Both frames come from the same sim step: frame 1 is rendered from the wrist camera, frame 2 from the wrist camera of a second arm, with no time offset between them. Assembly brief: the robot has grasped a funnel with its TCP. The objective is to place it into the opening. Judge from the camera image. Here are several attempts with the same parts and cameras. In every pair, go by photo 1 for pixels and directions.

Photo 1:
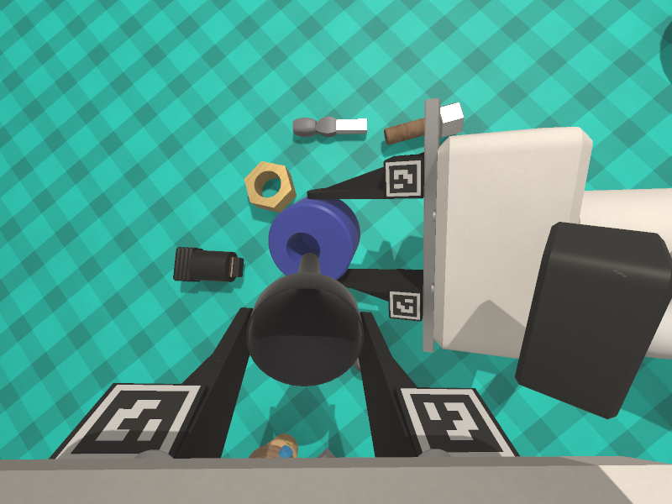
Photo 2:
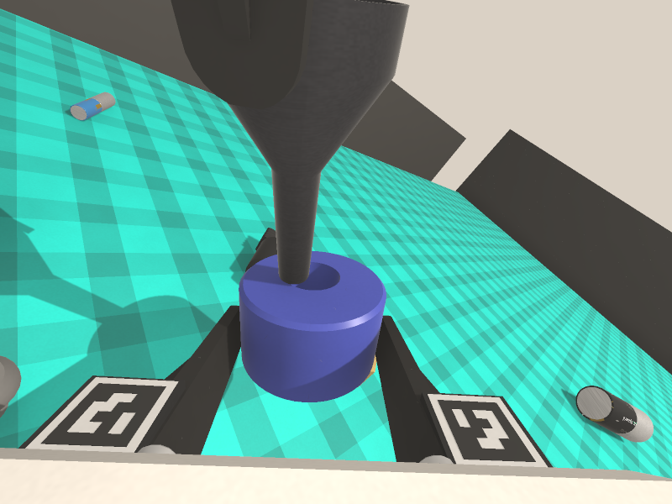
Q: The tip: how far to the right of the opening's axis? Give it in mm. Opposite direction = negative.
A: 4.2

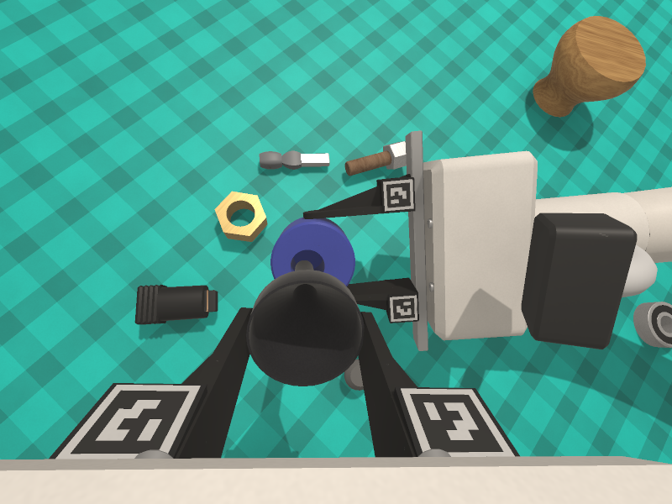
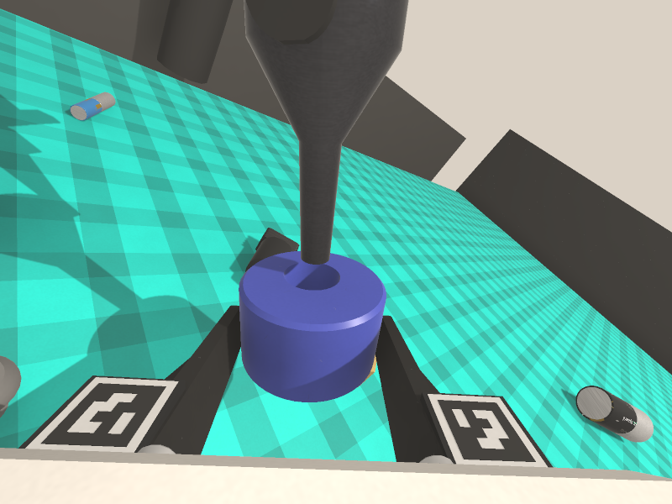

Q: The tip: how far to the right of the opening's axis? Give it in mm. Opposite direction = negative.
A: -1.7
